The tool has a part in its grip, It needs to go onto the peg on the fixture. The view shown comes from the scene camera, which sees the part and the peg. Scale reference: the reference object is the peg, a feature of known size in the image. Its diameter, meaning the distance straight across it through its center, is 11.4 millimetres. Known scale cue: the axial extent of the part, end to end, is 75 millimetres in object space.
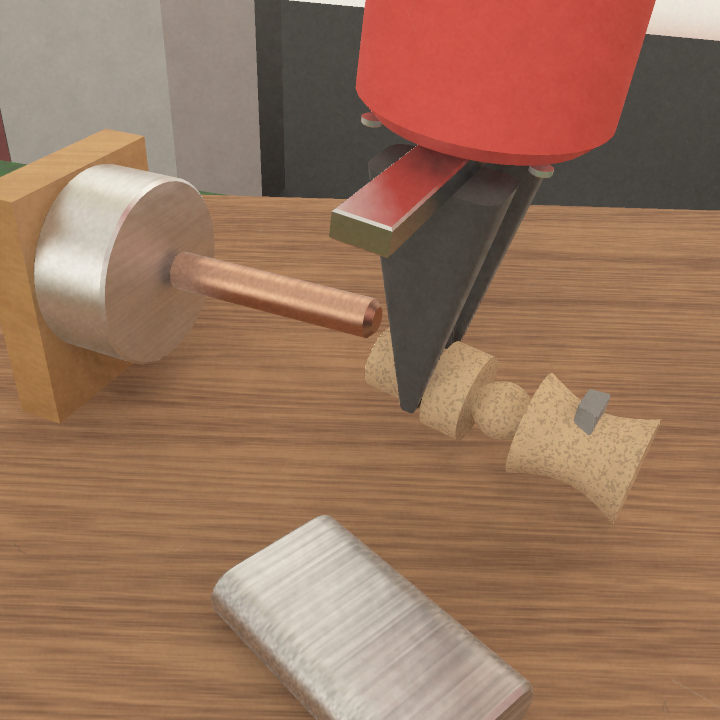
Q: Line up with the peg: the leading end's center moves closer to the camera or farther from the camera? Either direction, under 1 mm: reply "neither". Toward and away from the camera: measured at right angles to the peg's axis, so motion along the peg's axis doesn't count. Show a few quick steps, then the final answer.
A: Leading end at (380, 354), peg at (377, 320)
Gap along the axis ≈ 1.5 mm
Pushed straight on, it lands at (375, 353)
Its miss has a component of 7.3 px farther from the camera
Scale that way ≈ 1.12 px/mm
Offset = 7.3 / 1.12 = 6.5 mm
Answer: closer

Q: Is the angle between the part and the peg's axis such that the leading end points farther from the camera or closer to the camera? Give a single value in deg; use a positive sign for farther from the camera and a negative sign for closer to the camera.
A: 3

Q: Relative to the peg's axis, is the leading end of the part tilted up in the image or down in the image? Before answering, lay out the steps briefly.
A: Leading end at (380, 354)
50 mm back along its center line: (544, 429)
If it were straight, that would be at (555, 401)
The difference has a component of 29.2 px down in the image
At about 3.81 px/mm, that's 29.2 / 3.81 = 7.7 mm
Its back end leans asin(7.7 / 50) = 9° that way, so its leading end points up in the image
Answer: up

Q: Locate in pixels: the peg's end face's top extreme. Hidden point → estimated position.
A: (380, 307)

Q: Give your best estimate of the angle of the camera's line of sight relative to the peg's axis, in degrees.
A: 71°

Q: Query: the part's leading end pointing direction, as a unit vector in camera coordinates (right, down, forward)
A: [-0.85, -0.39, 0.36]

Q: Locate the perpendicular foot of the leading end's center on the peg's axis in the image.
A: (382, 321)
